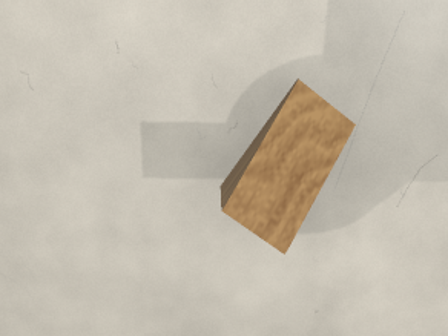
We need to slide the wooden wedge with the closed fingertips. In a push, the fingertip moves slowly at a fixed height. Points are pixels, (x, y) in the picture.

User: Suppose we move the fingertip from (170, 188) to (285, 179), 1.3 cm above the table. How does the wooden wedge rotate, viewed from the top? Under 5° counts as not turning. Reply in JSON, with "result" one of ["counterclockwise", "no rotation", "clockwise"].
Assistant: {"result": "counterclockwise"}
